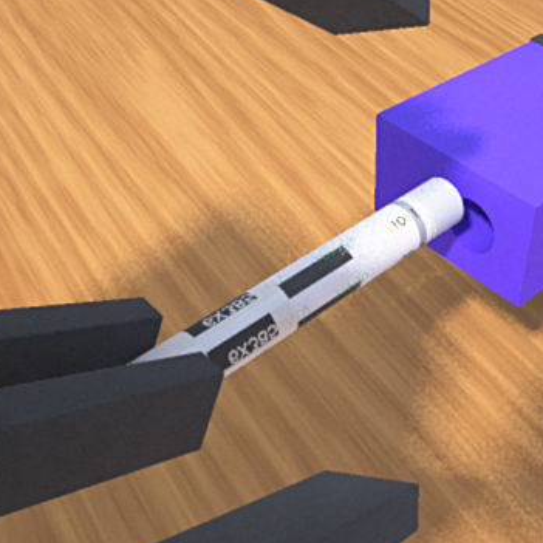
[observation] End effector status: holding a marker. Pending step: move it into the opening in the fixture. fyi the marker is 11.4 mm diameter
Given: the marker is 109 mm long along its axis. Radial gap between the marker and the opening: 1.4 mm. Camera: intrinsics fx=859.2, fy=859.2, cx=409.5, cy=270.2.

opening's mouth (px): (470, 225)
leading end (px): (447, 198)
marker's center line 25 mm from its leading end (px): (366, 250)
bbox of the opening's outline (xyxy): [448, 197, 494, 253]
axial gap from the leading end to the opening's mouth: 2.3 mm
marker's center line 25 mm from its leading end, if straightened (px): (365, 246)
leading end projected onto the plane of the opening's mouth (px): (454, 194)
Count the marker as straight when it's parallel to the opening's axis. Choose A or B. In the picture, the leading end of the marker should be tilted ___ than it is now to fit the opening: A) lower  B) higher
A
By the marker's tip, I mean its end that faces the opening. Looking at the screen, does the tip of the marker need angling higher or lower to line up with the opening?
Lower
